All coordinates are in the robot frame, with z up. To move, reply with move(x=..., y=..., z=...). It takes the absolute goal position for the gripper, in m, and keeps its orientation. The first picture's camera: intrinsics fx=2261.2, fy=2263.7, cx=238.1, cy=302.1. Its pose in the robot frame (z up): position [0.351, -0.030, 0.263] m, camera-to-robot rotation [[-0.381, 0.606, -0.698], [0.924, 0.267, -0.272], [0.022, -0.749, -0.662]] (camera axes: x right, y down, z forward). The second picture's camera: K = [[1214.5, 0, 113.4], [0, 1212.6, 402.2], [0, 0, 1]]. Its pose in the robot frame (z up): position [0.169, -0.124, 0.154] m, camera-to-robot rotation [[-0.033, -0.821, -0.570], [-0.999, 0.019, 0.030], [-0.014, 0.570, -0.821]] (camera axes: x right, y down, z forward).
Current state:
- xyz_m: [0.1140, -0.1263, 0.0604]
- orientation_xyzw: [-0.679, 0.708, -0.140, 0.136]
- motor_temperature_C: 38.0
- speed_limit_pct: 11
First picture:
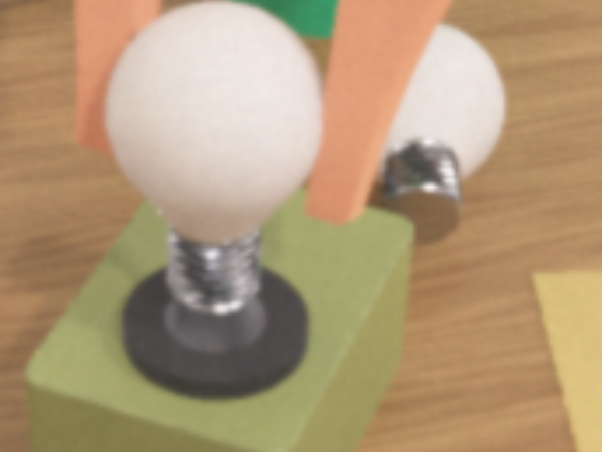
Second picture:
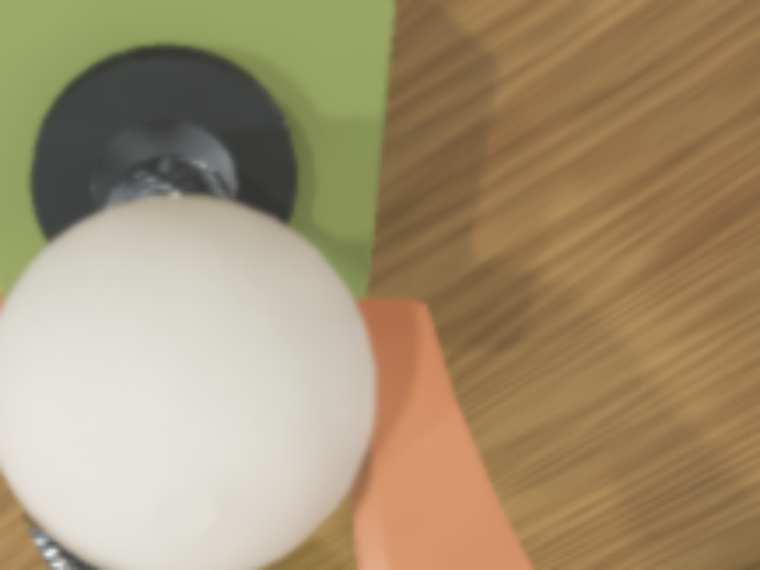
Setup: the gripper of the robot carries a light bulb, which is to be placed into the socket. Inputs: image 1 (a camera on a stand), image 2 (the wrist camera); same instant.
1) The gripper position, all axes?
[0.1140, -0.1263, 0.0604]
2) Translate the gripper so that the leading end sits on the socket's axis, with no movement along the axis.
move(x=0.1140, y=-0.1258, z=0.0604)
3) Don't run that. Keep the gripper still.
move(x=0.1140, y=-0.1263, z=0.0604)
